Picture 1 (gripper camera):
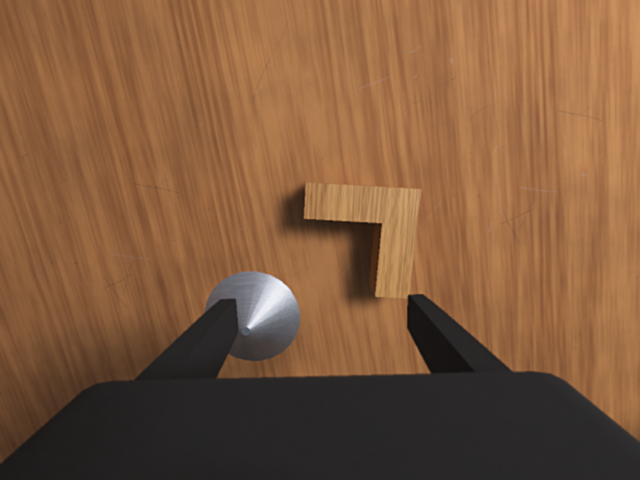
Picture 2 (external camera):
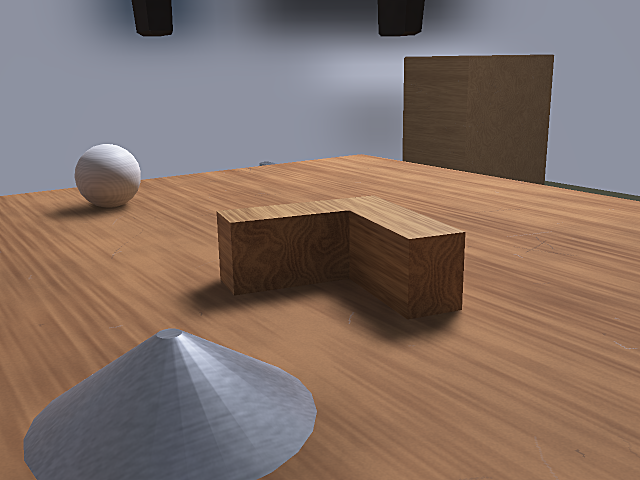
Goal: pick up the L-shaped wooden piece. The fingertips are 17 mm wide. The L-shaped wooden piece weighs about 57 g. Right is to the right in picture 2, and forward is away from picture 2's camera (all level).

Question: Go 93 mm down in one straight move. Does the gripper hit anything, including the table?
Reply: Yes
